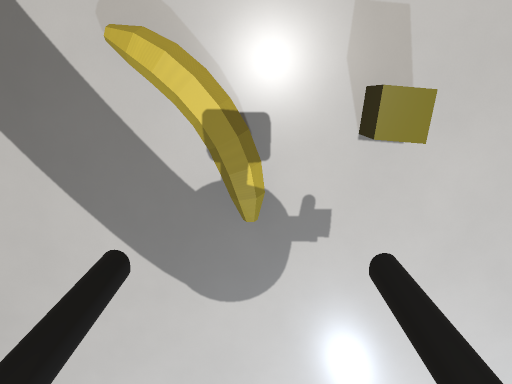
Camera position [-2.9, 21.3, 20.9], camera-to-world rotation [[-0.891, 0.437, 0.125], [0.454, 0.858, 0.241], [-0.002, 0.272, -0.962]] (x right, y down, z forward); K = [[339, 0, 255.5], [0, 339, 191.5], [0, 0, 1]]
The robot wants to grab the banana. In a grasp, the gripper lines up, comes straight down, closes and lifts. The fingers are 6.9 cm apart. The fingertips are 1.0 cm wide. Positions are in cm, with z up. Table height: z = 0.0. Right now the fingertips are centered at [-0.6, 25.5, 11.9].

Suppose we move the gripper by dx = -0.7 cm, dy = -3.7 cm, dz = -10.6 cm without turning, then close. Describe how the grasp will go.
It slips out of the fingers as they lift.
